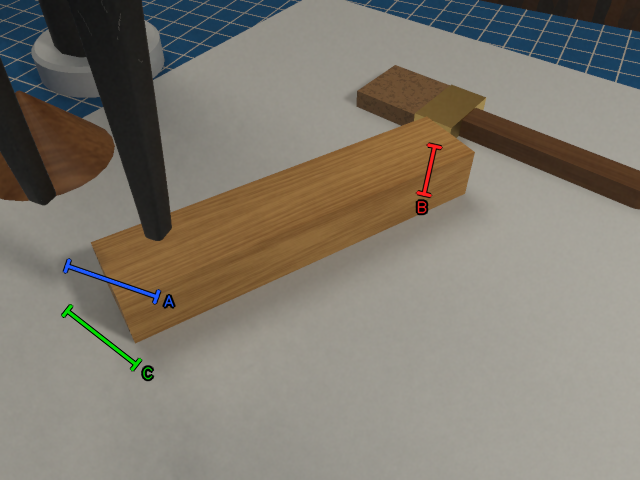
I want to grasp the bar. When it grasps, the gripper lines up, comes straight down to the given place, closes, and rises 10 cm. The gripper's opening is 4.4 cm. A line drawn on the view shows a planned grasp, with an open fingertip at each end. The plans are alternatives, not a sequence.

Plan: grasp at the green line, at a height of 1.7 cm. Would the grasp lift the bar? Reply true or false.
false

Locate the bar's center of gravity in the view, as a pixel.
[300, 215]

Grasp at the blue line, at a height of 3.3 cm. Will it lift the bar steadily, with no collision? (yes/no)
no
